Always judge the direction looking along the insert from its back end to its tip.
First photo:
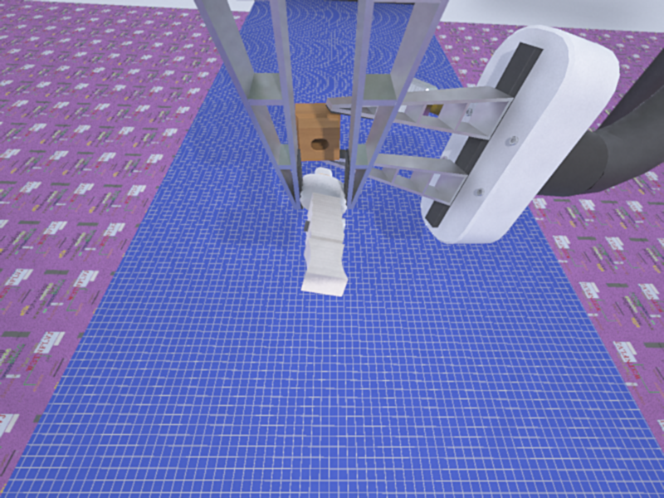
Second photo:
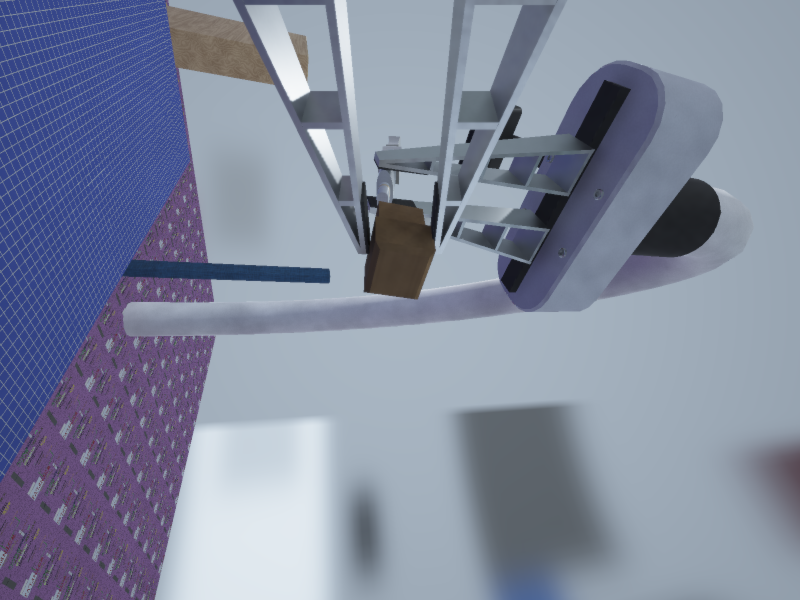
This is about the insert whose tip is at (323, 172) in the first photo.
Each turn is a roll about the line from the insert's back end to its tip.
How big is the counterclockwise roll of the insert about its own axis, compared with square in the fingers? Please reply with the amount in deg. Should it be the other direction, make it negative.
-13
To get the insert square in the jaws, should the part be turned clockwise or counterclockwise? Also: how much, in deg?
13 degrees counterclockwise
